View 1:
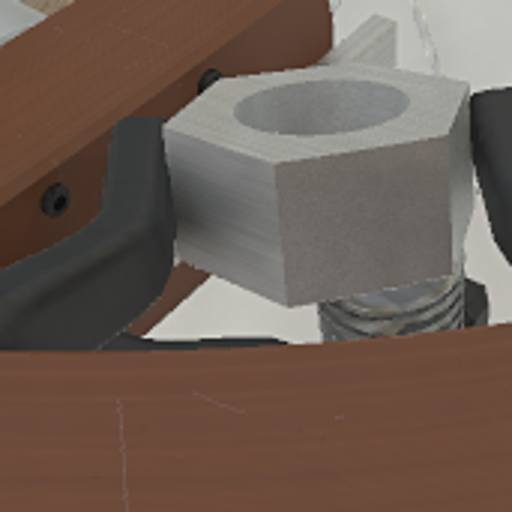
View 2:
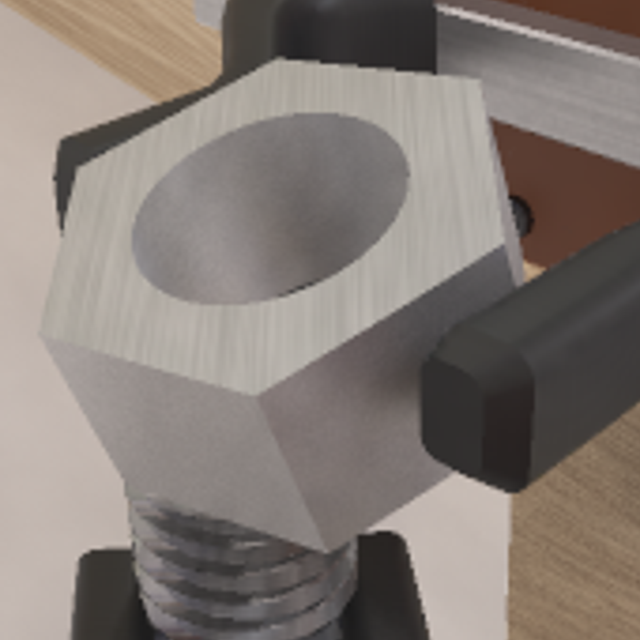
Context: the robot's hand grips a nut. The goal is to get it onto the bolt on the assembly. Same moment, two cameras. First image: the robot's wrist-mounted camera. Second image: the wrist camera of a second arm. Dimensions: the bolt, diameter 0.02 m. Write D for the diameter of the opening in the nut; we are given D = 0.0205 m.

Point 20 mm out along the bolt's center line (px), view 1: (382, 134)
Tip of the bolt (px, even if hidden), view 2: (235, 436)
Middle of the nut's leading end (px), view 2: (331, 364)

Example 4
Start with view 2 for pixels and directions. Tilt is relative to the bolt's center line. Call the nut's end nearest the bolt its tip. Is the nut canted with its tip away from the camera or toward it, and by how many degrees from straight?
Tip away from the camera, 12°

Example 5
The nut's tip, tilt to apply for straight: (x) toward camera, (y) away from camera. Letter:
x

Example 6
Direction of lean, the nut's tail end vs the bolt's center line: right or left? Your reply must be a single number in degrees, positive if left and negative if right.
15

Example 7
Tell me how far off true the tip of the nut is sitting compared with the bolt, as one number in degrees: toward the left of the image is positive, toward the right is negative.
-15°

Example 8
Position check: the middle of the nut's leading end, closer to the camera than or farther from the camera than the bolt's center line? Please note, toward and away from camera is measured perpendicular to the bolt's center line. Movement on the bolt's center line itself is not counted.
Closer

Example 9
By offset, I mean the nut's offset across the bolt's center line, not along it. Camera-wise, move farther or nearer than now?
Farther
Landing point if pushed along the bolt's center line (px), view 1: (335, 282)
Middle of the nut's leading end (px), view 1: (331, 236)
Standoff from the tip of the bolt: 8 mm
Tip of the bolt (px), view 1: (388, 253)
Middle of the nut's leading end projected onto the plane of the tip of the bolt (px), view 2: (333, 448)
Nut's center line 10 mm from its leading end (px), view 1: (325, 161)

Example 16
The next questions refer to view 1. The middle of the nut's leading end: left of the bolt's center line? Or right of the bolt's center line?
Left

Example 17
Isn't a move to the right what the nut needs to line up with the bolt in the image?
Yes

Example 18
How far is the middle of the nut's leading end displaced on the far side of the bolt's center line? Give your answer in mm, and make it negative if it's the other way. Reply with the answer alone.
-5

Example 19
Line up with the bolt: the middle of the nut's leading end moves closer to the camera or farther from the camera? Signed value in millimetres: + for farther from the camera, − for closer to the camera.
5
